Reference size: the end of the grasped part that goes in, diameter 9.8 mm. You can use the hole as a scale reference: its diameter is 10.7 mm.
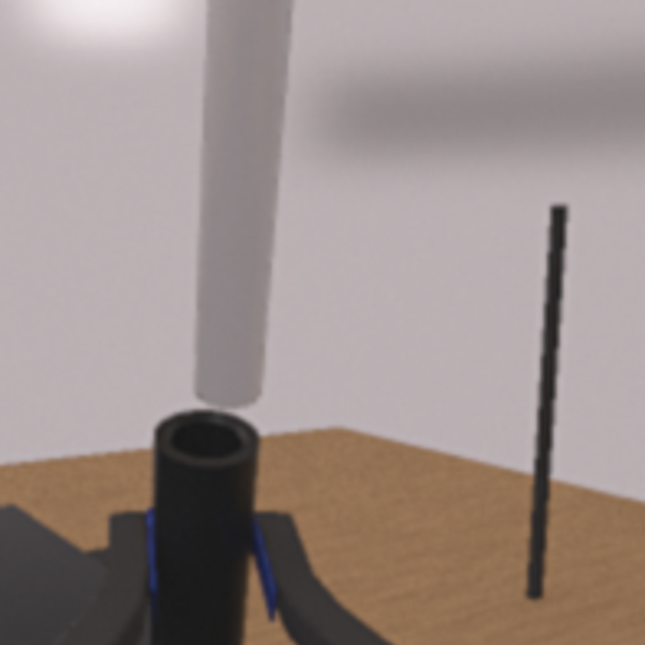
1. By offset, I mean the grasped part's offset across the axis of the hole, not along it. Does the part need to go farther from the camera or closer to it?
Farther from the camera, by 2.0 mm.

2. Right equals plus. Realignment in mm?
-2.6 mm
